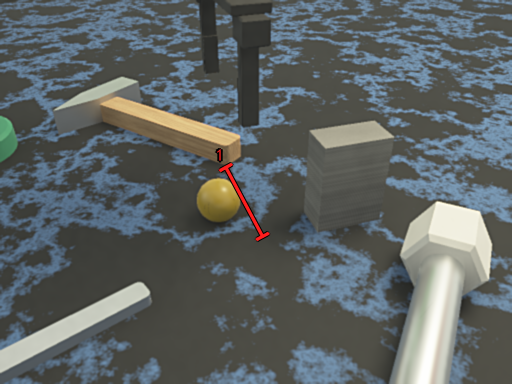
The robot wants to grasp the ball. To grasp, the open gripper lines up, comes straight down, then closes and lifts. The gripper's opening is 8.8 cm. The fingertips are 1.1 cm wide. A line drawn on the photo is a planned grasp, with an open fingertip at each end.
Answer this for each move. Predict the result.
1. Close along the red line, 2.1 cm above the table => It slips out as the fingers close.
